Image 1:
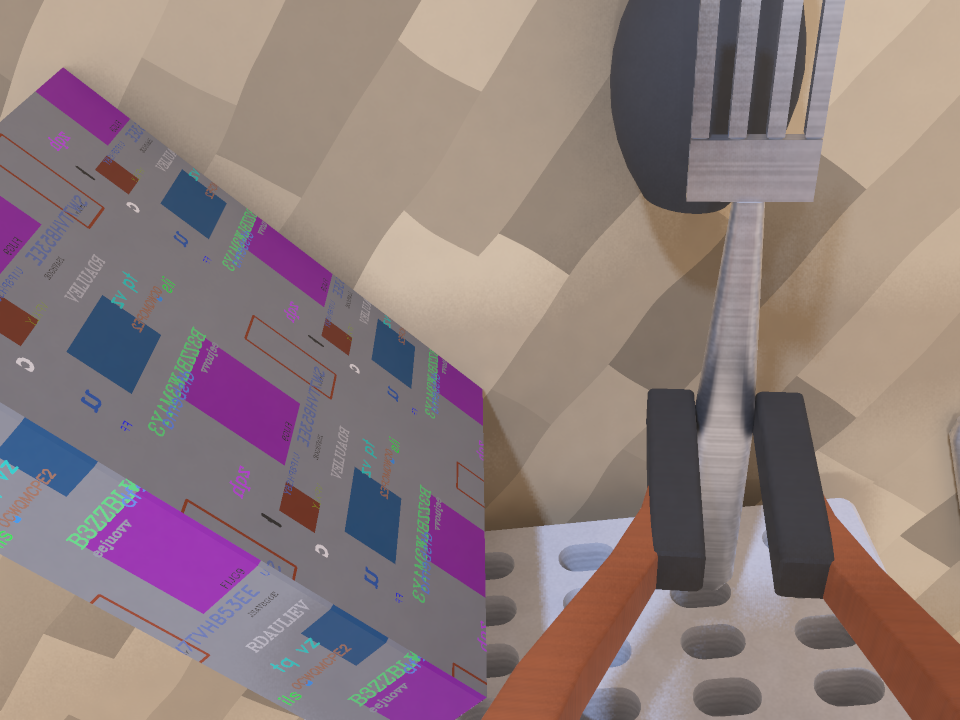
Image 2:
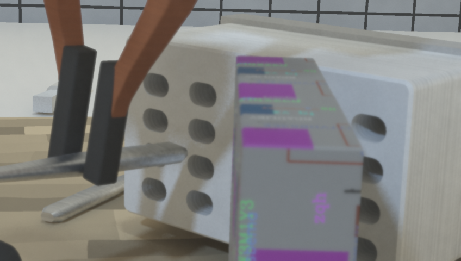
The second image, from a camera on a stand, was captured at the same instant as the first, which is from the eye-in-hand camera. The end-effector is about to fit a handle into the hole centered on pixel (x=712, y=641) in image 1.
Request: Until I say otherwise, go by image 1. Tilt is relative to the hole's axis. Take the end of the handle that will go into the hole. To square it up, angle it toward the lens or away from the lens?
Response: Toward the lens

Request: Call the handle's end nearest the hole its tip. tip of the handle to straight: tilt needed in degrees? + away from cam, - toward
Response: -3.5°

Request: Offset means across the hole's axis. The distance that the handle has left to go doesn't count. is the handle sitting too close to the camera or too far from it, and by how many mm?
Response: too far from the camera, 5.2 mm

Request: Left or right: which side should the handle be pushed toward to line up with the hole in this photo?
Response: right

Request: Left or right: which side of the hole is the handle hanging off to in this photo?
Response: left

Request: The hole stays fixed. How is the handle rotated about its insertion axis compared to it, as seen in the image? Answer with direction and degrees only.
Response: clockwise 7.9 degrees

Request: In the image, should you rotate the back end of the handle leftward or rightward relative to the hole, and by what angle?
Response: Leftward, 4.1°
